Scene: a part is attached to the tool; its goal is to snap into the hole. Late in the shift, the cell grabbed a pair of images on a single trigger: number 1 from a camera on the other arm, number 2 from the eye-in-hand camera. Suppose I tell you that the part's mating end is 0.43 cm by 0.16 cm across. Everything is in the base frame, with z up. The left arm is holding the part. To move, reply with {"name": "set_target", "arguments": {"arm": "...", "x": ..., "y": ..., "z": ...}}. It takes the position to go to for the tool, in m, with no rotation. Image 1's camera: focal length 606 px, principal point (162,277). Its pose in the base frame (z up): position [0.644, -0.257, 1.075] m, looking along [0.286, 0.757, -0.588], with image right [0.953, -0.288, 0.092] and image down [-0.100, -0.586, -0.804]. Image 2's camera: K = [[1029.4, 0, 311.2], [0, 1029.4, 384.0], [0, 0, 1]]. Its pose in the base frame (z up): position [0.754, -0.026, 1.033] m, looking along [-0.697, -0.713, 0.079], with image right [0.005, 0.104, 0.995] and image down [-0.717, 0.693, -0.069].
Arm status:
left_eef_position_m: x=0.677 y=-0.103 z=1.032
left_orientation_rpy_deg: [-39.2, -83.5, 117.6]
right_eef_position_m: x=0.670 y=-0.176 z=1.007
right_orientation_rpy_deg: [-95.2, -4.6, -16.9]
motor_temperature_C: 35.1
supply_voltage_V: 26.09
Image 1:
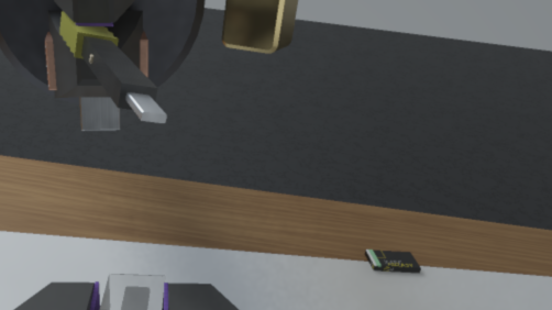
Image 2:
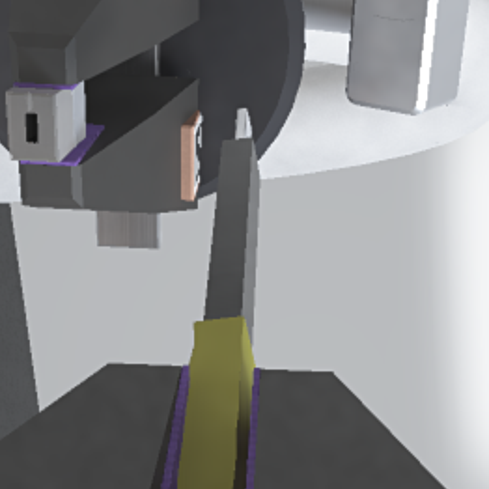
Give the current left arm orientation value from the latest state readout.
[-39.2, -83.5, 117.6]
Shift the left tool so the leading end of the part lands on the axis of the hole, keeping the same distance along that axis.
{"name": "set_target", "arguments": {"arm": "left", "x": 0.676, "y": -0.106, "z": 0.999}}
